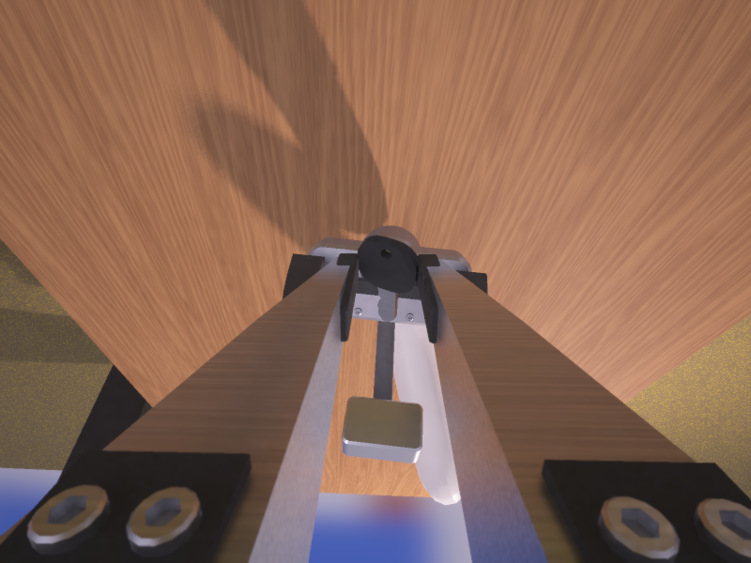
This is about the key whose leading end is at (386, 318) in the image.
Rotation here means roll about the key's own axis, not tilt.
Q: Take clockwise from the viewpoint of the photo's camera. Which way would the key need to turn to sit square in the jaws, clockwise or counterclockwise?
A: counterclockwise
